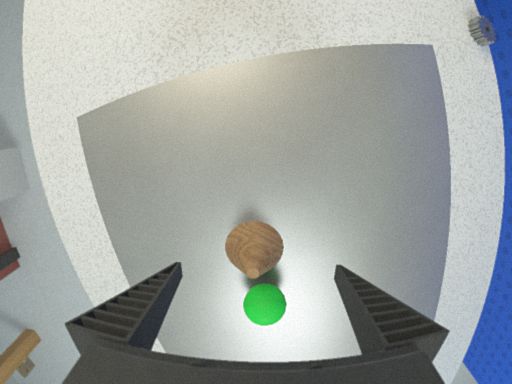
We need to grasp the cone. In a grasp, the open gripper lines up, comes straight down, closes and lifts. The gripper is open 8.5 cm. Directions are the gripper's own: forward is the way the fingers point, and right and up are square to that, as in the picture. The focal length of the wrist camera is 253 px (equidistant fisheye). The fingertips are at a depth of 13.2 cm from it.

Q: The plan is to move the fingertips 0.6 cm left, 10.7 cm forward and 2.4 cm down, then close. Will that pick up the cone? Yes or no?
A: No

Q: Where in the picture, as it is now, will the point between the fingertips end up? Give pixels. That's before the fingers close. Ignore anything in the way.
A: (252, 234)

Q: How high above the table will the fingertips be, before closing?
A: 2.0 cm

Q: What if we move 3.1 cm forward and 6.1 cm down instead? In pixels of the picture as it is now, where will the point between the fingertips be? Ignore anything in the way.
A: (257, 317)

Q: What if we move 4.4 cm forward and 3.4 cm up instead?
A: (259, 192)

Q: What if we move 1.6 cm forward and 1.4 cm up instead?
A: (258, 237)

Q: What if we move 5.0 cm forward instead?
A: (259, 236)

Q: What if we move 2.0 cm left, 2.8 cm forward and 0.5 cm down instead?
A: (227, 255)

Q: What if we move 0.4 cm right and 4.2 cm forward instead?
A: (264, 241)

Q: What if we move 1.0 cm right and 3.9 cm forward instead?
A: (273, 242)

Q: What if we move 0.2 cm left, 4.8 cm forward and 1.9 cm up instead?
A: (256, 211)
